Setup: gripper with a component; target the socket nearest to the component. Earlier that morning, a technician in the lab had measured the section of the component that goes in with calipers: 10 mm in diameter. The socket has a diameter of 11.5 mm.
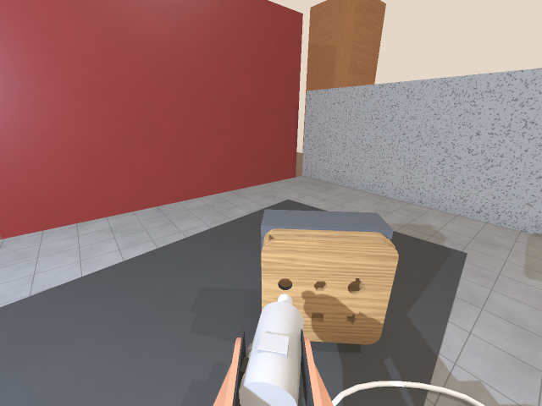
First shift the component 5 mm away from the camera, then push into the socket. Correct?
Not yet. Swing the component's tail end 7.0 degrees right, pivoting on its tip. Then make that move, and guide it straight in.
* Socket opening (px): (285, 284)
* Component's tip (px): (285, 299)
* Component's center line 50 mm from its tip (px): (272, 371)
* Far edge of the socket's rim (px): (285, 290)
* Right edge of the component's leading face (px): (292, 300)
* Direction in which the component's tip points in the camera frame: [0.18, -0.34, 0.92]
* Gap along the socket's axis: 22 mm
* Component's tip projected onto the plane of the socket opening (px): (285, 278)
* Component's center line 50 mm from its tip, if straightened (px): (284, 373)
